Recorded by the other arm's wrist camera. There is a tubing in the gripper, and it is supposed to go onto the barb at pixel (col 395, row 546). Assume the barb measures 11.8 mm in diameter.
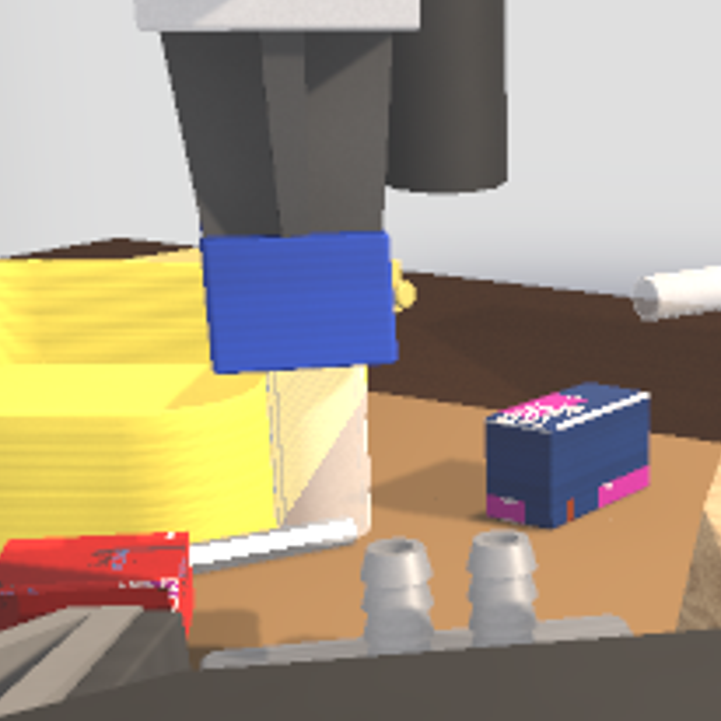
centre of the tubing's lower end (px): [324, 527]
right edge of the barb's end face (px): [423, 545]
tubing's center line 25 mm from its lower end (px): [315, 379]
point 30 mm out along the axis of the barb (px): [387, 369]
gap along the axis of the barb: 5.2 mm
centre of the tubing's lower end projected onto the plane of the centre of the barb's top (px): [326, 558]
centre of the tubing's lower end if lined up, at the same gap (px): [393, 516]

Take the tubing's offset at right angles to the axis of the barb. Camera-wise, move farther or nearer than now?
Farther

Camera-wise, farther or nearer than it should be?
Nearer

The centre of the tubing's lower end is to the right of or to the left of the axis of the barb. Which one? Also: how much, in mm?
left, 11.0 mm

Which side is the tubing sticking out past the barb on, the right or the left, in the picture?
left

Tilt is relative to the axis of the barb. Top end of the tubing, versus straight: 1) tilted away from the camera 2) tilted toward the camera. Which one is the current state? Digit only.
2

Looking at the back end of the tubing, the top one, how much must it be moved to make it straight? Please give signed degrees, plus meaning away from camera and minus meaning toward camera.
+4.3°
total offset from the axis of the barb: 11.7 mm
